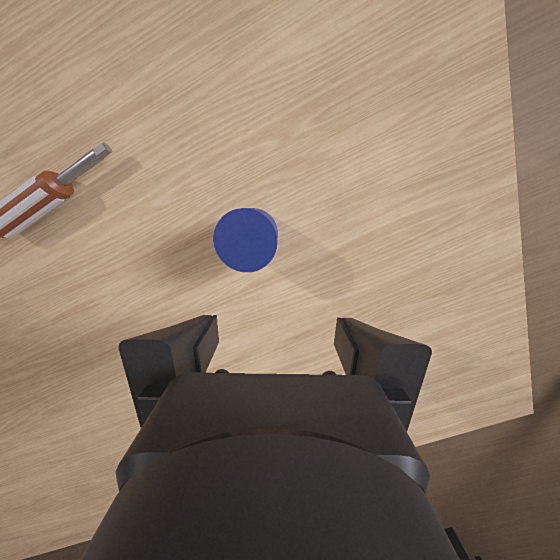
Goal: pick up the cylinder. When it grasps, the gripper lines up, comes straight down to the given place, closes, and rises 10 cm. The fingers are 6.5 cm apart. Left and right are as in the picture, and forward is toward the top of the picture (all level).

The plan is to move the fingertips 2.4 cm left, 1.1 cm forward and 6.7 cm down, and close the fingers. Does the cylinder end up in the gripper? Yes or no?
No

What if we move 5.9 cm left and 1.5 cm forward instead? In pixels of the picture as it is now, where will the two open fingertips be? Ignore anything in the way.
(104, 305) and (226, 307)

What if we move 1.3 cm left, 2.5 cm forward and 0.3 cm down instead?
(190, 284) and (312, 286)

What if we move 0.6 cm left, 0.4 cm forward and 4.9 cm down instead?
(228, 288) and (312, 290)

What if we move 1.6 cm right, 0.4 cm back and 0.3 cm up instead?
(246, 338) and (364, 340)

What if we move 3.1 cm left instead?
(162, 328) and (279, 330)

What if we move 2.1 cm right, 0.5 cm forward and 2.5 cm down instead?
(260, 302) and (358, 304)

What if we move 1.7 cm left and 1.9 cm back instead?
(192, 357) and (303, 359)

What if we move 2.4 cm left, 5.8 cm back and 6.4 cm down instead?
(218, 344) and (287, 345)
